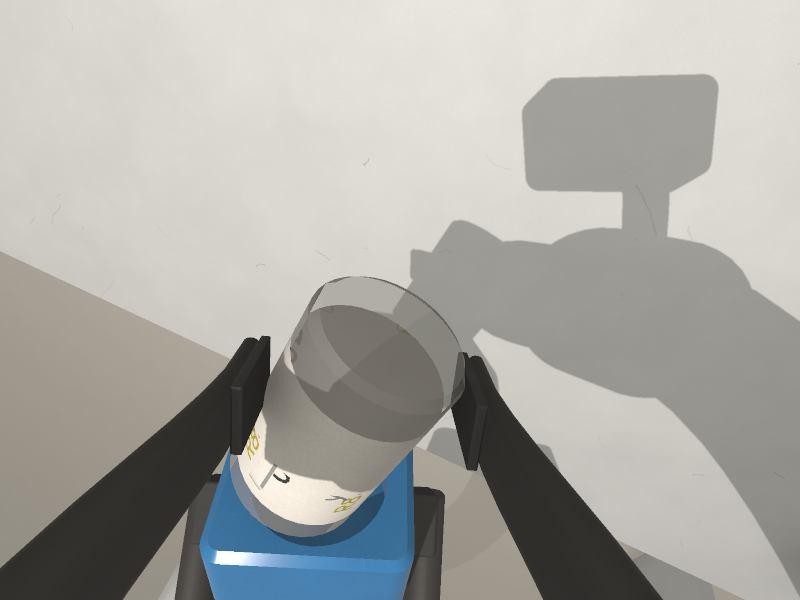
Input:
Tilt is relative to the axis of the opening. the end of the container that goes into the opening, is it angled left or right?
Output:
left
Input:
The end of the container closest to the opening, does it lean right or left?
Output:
It leans left.
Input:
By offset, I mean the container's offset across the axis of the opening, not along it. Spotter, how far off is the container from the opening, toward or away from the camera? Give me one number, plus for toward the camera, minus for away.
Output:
+1 mm
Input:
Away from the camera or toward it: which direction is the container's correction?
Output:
Away from the camera.
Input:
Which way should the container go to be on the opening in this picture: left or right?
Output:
right
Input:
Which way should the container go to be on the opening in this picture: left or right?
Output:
right
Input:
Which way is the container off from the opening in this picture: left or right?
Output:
left
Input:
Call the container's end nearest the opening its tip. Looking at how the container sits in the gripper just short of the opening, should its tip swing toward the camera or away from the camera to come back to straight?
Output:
Its tip should swing 4° toward the camera.
